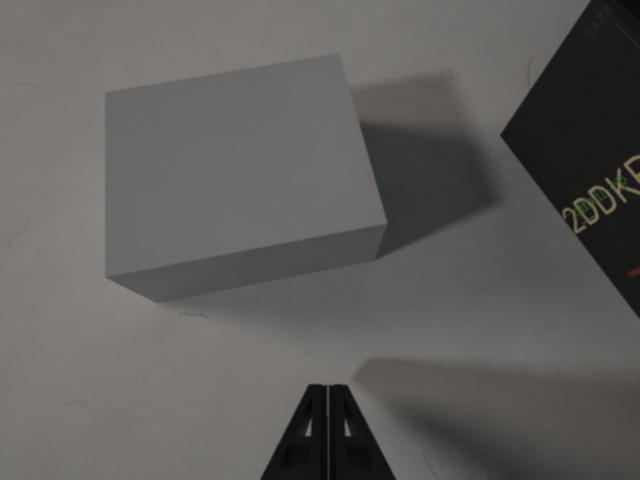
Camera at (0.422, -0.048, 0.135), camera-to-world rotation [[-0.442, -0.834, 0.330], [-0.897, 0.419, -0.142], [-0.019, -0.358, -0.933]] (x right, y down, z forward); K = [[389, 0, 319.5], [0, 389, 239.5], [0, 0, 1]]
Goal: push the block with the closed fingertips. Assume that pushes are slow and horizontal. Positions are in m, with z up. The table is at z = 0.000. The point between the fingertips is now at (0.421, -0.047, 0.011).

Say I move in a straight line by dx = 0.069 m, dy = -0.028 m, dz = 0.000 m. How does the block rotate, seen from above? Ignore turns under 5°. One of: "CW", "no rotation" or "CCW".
CCW

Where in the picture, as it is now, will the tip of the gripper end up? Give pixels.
(311, 174)

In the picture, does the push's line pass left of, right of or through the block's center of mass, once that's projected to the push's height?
Right of it

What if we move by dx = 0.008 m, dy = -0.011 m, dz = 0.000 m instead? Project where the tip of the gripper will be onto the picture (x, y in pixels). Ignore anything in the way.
(349, 349)
